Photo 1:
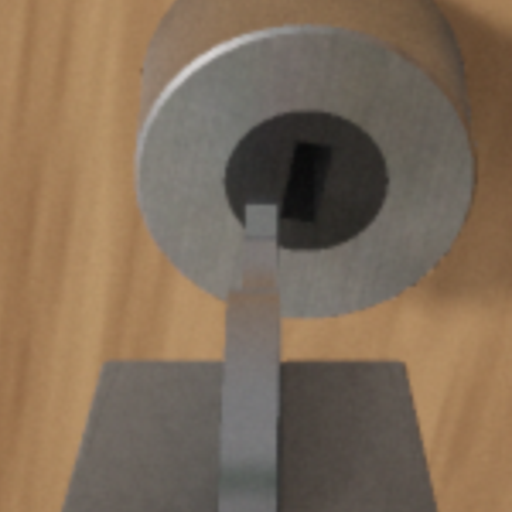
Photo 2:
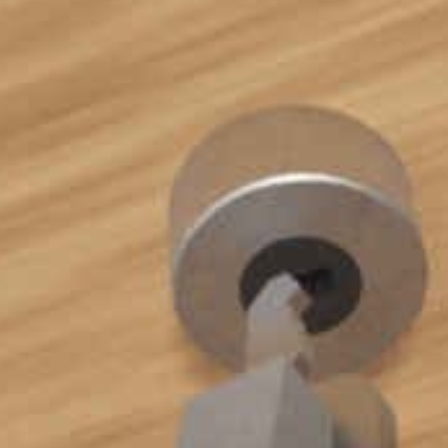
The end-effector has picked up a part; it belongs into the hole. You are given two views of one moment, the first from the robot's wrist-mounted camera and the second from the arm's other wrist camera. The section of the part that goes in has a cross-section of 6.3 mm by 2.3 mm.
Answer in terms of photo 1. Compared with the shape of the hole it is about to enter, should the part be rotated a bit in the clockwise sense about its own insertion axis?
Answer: Yes

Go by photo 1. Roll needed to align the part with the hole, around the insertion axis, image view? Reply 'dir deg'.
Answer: cw 11

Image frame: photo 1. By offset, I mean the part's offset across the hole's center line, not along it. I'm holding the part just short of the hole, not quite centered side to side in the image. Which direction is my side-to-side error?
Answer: Leftward.

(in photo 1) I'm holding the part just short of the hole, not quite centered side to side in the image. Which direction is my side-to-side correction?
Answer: Rightward.

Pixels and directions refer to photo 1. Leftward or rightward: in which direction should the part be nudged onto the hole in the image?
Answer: Rightward

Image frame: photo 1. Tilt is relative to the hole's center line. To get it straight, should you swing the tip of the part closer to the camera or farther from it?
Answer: farther

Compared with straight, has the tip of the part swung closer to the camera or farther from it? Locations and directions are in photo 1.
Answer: closer

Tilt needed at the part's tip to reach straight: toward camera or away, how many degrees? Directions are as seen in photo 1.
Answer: Away, 5°
